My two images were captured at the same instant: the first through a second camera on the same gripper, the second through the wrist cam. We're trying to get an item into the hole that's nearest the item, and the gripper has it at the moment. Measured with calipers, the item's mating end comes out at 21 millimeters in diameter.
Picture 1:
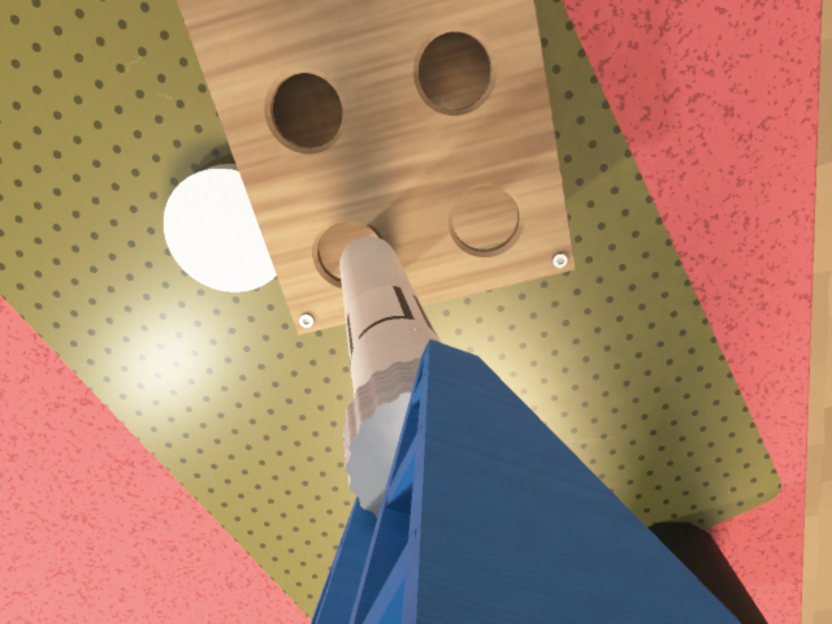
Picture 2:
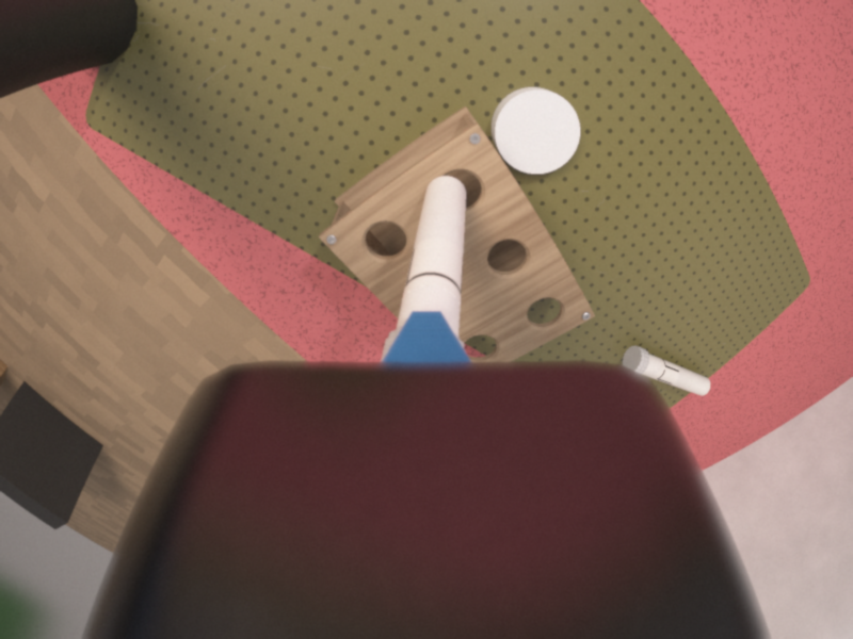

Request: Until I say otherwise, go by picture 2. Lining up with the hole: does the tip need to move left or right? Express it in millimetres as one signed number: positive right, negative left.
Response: +7
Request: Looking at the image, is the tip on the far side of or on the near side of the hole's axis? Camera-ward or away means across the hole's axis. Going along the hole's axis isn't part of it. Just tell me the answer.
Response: near side
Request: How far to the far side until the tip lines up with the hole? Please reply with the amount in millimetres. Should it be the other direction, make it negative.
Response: +2
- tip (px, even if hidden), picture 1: (368, 264)
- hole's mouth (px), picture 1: (349, 254)
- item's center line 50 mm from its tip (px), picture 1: (382, 309)
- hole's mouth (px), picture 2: (460, 192)
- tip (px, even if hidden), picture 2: (446, 193)
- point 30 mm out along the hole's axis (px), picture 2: (465, 214)
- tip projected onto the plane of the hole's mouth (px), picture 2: (446, 192)
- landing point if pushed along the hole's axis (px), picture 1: (368, 262)
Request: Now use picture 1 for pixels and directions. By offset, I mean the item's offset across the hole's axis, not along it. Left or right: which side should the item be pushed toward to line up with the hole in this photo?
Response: left
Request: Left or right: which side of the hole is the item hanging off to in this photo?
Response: right
